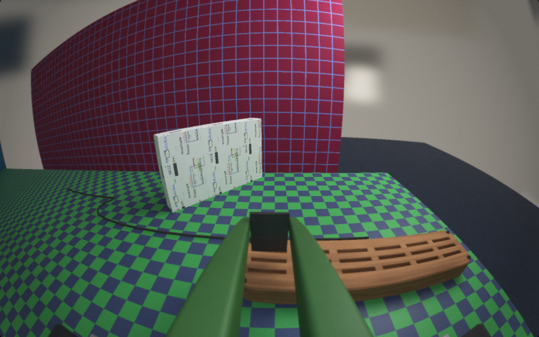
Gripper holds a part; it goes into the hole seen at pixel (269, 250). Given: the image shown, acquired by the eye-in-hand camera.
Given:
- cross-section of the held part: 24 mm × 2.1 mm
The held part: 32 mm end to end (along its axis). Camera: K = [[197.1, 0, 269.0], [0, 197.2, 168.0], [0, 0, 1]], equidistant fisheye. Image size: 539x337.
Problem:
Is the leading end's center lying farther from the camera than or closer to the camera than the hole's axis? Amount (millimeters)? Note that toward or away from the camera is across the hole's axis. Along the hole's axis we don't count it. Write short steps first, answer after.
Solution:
Leading end at (269, 250), hole at (269, 250)
Gap along the axis ≈ 8.8 mm
Pushed straight in, it lands at (269, 259)
Its miss has a component of 8.7 px closer to the camera
Scale that way ≈ 0.96 px/mm
Offset = 8.7 / 0.96 = 9.1 mm
Answer: Closer, 9.1 mm
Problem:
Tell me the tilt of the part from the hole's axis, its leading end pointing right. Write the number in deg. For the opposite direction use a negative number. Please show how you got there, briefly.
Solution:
Leading end at (269, 250)
30 mm back along its center line: (269, 215)
If it were straight, that would be at (268, 215)
The difference has a component of 0.7 px right
At about 1.66 px/mm, that's 0.7 / 1.66 = 0.4 mm
Its rear end leans asin(0.4 / 30) = 1° that way, so its leading end points left
Answer: -1
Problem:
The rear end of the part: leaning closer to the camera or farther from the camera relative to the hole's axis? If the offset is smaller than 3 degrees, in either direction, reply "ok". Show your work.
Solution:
If it were straight, the part would be seen about 45° from end-on
It's seen about 45° from end-on
Its rear end leans 45 - 45 = 0°
Answer: ok
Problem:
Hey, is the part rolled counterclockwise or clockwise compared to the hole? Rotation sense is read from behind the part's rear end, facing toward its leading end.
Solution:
Counterclockwise
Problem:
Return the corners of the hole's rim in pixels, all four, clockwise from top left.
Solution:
(253, 247), (286, 249), (286, 252), (252, 250)
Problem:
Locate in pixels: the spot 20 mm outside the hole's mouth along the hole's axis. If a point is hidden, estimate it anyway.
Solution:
(269, 230)
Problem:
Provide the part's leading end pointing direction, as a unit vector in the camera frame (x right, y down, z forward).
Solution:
[-0.01, 0.93, 0.36]
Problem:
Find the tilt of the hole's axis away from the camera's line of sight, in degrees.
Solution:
45 degrees
